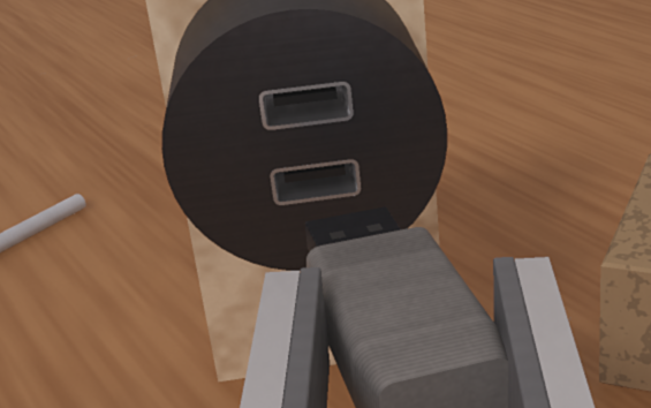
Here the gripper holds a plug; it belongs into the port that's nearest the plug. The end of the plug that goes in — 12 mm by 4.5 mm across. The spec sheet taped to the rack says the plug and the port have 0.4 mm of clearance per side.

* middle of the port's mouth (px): (316, 182)
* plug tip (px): (346, 227)
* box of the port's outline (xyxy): [273, 162, 357, 202]
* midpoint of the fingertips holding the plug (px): (409, 310)
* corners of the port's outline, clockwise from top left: (273, 172), (354, 162), (357, 191), (277, 202)
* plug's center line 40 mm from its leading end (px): (440, 392)
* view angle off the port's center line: 26°
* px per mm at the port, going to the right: 6.4
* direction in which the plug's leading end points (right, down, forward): [-0.30, -0.40, 0.87]
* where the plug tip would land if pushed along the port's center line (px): (337, 179)
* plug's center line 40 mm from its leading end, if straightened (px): (382, 402)
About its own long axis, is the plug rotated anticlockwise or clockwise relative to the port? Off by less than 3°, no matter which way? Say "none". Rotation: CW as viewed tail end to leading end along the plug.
none
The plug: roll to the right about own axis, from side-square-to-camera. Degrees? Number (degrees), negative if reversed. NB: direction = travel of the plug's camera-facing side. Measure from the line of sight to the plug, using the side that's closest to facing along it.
+22
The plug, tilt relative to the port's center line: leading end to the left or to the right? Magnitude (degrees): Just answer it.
left, 9°
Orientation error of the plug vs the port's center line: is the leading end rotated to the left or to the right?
left
